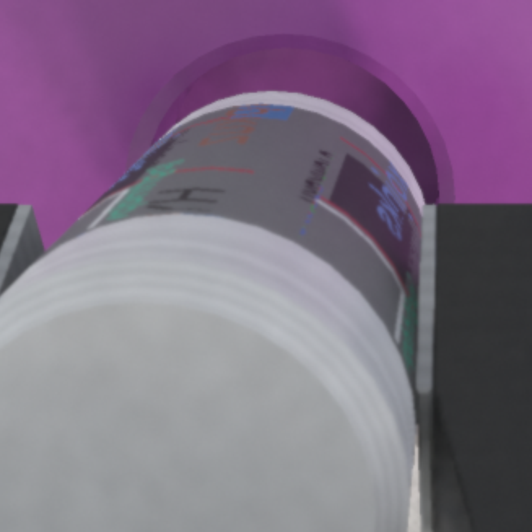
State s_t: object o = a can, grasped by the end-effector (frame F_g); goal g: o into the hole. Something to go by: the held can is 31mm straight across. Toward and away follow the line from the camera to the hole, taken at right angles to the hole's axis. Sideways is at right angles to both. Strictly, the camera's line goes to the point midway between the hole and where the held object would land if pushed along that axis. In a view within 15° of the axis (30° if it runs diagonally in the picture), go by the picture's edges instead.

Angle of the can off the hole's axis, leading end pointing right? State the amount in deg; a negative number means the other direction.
0

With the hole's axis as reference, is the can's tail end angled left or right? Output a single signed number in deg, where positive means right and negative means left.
0

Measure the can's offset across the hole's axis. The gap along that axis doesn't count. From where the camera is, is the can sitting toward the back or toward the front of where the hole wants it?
back

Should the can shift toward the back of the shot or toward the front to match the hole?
Toward the front

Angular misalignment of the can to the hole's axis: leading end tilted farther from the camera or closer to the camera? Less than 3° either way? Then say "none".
none
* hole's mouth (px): (289, 198)
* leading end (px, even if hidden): (280, 236)
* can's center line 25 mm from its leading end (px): (239, 323)
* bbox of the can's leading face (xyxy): [148, 107, 411, 359]
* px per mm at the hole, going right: 9.3
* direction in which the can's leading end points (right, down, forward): [0.00, -0.24, 0.97]
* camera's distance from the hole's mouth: 14.3 cm

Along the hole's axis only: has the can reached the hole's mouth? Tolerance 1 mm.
no
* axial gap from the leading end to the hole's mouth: 8 mm
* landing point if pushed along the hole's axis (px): (290, 214)
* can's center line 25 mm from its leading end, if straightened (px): (239, 323)
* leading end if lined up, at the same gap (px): (279, 219)
